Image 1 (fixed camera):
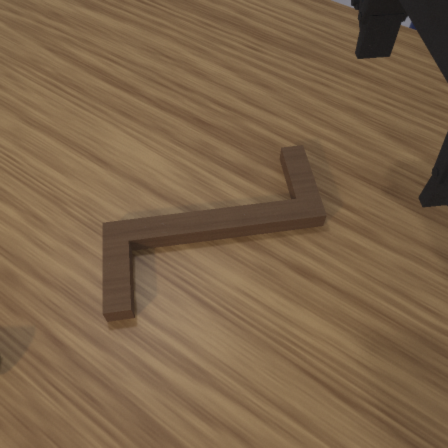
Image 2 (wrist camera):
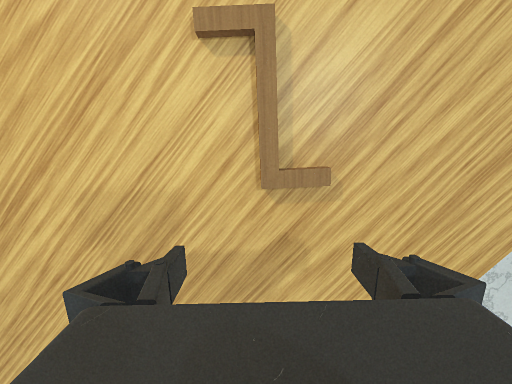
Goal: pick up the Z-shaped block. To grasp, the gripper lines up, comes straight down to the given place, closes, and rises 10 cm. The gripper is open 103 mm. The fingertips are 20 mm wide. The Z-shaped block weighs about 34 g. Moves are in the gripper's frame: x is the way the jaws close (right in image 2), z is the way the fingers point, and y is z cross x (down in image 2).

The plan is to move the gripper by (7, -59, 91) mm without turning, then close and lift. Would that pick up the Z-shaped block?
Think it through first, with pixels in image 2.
Open fingertips: (215, 153) and (324, 152)
Their height above the table: 7 mm
Way in: clear.
The fingers overlap it by 6 mm from their tips.
Width at the pads: 17 mm
Once gripped, the pads press on it head-on.
Weight: about 34 g
Center of mass: (267, 105), 42 mm horizontally from the middle of where it's gripped
The pads can hold that.
Answer: Yes.

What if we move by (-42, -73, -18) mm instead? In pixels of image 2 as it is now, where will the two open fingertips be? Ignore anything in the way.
(70, 140) and (294, 138)

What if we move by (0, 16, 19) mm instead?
(195, 267) and (338, 264)
